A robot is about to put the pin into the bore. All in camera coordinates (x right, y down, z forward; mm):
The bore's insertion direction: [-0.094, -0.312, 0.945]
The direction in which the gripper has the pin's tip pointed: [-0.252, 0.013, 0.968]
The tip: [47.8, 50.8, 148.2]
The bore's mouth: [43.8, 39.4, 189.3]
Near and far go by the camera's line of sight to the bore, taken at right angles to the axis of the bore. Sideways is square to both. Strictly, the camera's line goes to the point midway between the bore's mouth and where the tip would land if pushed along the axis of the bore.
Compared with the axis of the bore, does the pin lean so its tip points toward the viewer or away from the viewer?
Away
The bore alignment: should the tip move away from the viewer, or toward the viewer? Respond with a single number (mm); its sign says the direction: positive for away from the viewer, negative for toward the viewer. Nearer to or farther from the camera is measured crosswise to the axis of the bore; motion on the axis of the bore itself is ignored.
1.7
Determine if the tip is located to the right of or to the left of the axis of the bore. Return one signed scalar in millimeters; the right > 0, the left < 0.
1.0
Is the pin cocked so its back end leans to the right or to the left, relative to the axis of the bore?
Right
